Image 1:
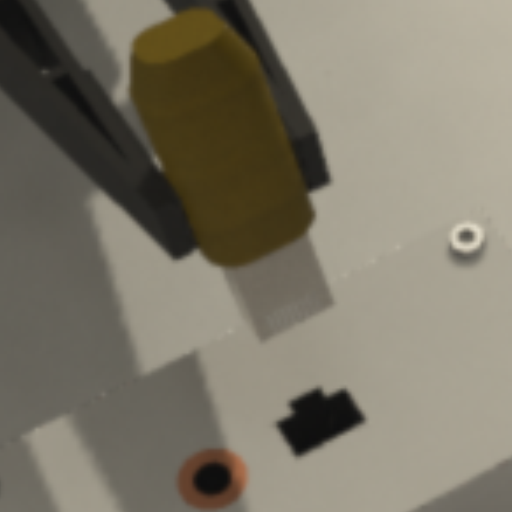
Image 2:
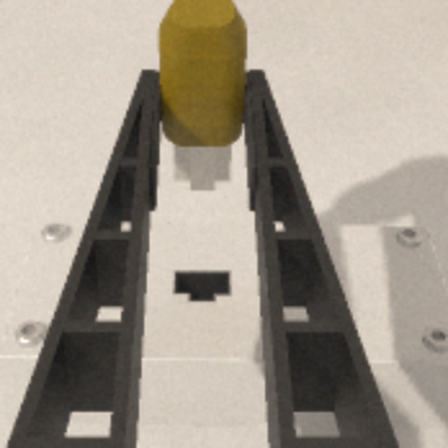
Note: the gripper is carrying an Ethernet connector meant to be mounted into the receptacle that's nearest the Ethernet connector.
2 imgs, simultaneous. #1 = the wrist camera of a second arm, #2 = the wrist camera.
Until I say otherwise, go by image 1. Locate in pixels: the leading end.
(289, 312)

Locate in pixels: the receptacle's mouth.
(321, 422)

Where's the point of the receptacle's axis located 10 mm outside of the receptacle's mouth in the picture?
(311, 388)

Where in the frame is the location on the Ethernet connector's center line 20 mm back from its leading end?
(244, 201)

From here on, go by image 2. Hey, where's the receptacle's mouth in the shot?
(202, 282)

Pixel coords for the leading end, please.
(202, 169)

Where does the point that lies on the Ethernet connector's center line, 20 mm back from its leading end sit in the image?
(202, 106)

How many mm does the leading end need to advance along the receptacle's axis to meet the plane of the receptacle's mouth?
30.3 mm

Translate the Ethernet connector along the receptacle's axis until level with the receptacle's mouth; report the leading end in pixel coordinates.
(202, 282)

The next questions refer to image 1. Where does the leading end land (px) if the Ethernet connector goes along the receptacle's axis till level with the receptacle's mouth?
(321, 421)

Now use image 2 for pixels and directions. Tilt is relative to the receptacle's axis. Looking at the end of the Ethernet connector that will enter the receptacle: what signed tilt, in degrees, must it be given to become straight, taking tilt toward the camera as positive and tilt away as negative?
18°

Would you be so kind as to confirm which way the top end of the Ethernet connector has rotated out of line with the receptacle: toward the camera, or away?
Toward

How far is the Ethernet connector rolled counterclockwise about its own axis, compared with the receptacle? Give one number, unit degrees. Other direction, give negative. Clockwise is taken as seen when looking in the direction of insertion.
1
